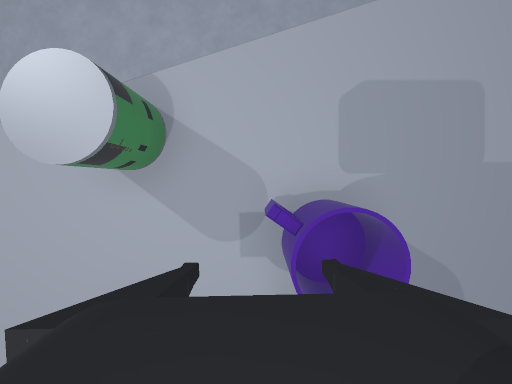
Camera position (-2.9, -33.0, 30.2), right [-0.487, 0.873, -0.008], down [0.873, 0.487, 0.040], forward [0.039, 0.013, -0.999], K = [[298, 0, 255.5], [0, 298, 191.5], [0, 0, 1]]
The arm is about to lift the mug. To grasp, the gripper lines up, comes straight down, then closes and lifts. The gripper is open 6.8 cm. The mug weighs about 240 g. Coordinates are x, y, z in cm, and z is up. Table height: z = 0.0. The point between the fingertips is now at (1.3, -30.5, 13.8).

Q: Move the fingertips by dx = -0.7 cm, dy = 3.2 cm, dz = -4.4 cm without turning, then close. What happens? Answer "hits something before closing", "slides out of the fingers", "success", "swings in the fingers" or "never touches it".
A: never touches it

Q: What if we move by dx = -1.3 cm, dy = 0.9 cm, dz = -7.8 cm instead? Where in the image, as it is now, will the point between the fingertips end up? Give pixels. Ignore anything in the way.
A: (277, 231)

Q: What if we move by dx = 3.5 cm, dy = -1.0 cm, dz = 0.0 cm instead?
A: (215, 313)

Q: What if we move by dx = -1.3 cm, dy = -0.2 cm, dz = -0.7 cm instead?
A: (268, 244)

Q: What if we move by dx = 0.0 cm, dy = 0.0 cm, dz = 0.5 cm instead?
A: (260, 271)

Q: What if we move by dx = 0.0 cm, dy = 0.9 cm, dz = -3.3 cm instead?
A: (272, 260)

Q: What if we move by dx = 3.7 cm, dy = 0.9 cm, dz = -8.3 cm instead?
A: (247, 282)
